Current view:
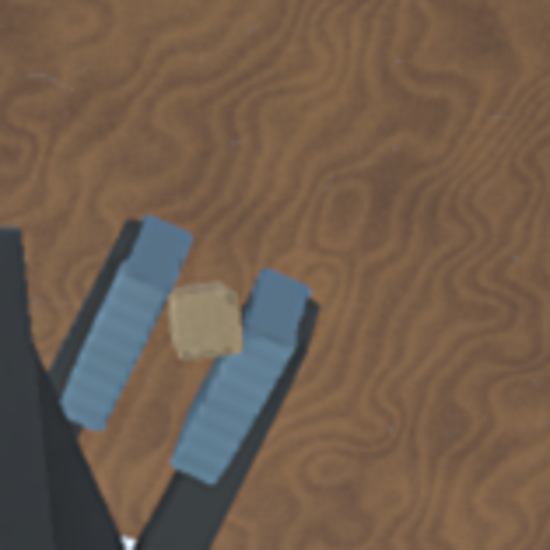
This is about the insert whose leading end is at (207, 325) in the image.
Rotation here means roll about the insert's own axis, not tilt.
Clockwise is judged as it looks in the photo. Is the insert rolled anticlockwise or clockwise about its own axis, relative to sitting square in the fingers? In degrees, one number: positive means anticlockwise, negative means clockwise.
31
